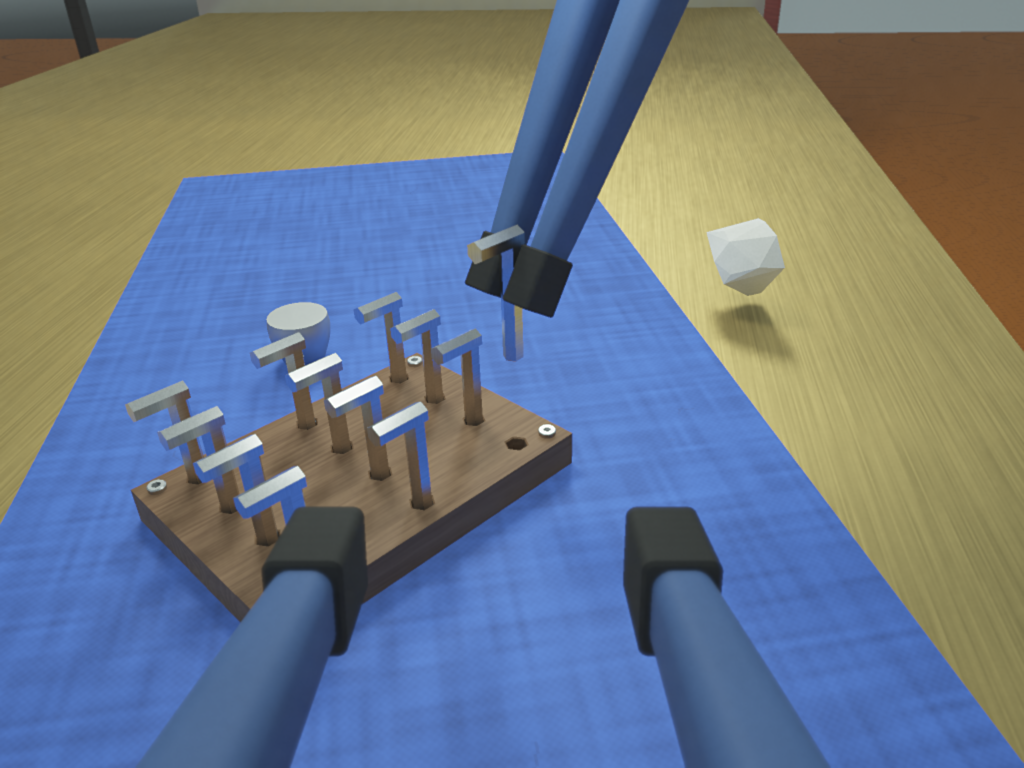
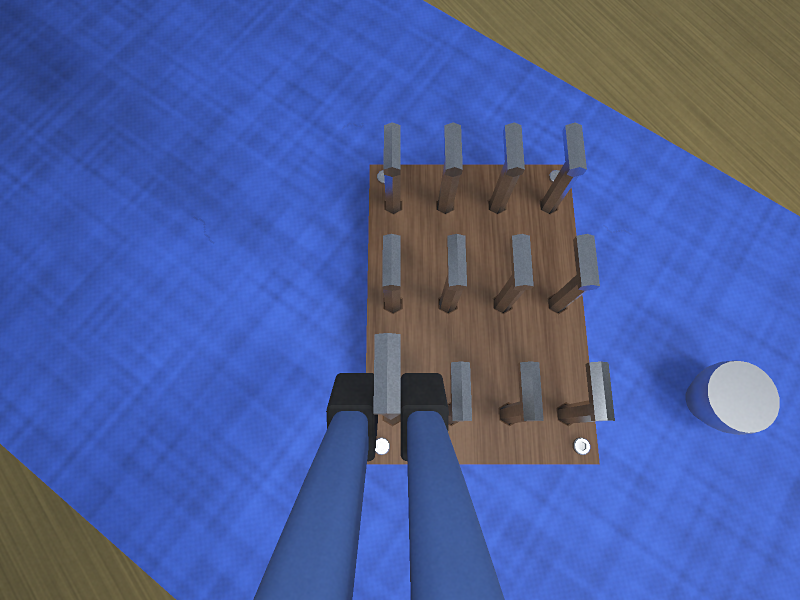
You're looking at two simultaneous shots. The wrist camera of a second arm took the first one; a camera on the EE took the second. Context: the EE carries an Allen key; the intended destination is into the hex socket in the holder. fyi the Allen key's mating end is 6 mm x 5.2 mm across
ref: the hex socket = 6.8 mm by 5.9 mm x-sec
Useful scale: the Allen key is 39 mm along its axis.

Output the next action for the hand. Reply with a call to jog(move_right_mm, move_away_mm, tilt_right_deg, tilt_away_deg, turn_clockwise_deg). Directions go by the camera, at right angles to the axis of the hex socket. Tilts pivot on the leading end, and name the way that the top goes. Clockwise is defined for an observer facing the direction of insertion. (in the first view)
jog(0.1, 0.2, 0, 0, 0)
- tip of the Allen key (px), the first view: (513, 357)
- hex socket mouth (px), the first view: (516, 443)
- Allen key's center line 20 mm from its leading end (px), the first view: (511, 293)
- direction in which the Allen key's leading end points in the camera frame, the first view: [0.03, 0.85, 0.53]
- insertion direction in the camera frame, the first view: [0.03, 0.85, 0.53]
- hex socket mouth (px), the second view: (392, 414)
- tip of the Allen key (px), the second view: (390, 408)
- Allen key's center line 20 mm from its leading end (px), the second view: (389, 403)
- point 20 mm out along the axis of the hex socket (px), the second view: (391, 411)
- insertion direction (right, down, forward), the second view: [0.00, 0.27, 0.96]
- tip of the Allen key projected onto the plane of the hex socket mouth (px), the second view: (392, 413)
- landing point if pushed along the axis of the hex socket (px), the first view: (516, 443)
